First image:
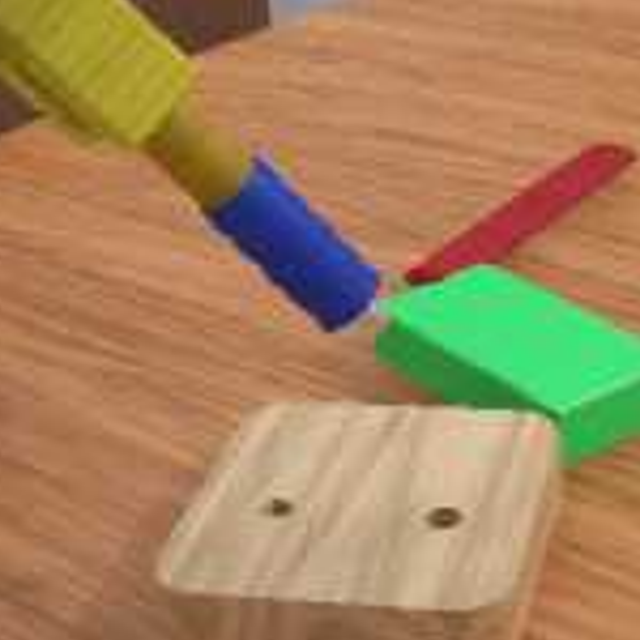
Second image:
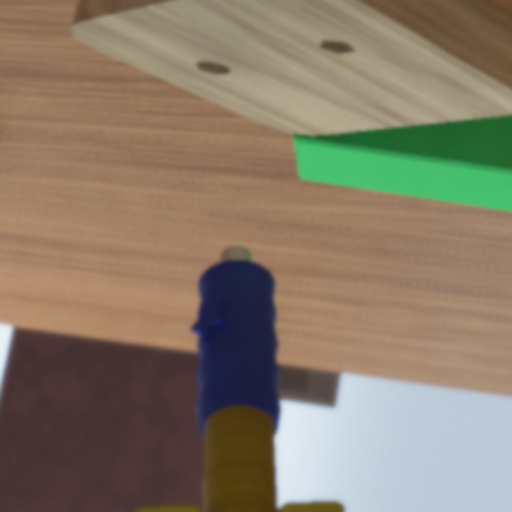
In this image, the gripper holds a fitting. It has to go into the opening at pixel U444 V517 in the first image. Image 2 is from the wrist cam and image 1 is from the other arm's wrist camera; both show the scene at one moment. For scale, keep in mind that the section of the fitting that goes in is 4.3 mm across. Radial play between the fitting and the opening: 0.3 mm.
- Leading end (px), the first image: (377, 327)
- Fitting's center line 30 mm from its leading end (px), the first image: (212, 168)
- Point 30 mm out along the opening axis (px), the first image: (424, 311)
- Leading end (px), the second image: (235, 256)
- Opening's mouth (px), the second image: (212, 68)
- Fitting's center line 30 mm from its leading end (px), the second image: (239, 448)
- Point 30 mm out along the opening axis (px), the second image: (171, 281)
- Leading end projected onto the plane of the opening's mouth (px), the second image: (269, 71)
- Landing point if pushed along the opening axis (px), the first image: (397, 498)

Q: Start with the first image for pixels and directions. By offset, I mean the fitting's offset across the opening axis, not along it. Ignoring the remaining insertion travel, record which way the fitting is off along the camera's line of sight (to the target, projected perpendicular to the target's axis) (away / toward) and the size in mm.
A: Away, 5.8 mm

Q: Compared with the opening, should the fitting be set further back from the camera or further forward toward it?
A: Further forward

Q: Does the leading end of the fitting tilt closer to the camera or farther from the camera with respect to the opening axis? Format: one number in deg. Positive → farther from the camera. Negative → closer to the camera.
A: 7

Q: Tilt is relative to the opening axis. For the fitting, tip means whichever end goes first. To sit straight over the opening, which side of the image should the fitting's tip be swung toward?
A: Left

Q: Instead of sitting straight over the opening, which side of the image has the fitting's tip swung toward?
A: Right
